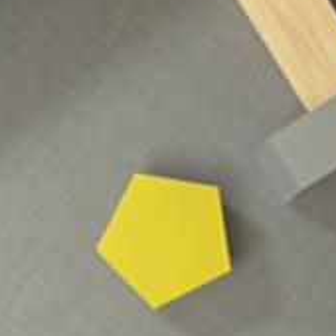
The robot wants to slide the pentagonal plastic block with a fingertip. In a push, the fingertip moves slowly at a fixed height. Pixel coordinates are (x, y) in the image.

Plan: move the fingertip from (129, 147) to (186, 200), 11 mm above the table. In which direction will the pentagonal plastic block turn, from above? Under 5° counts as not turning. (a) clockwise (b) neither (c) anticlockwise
a
